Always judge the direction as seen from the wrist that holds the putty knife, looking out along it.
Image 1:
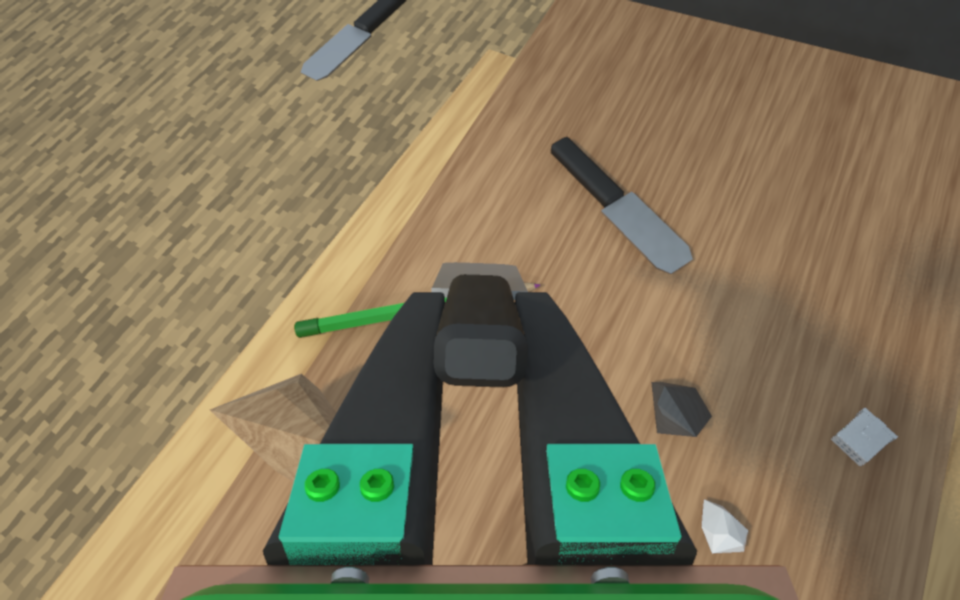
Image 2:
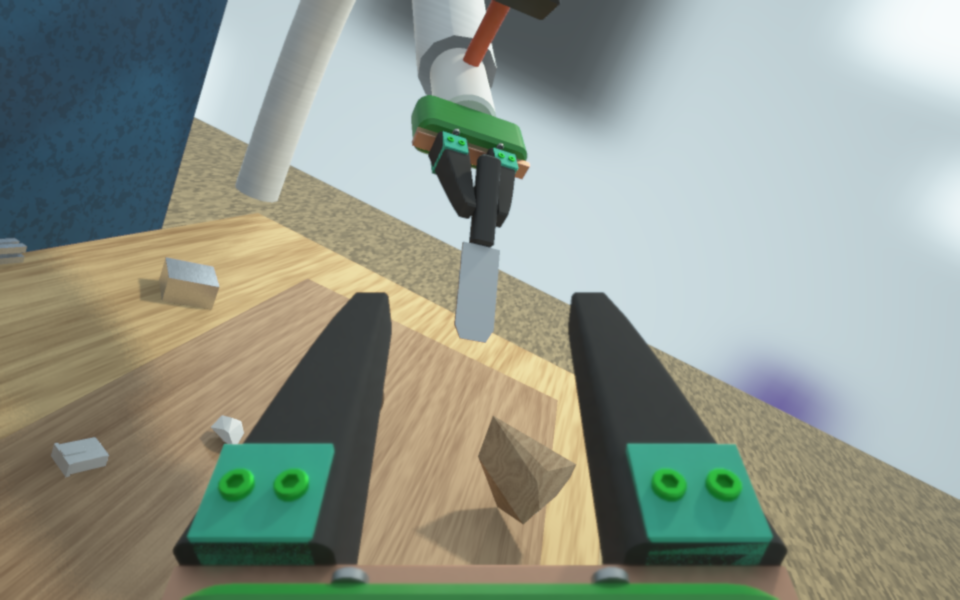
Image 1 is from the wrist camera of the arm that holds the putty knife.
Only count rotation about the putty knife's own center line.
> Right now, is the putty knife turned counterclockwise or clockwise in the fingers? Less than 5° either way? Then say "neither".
neither
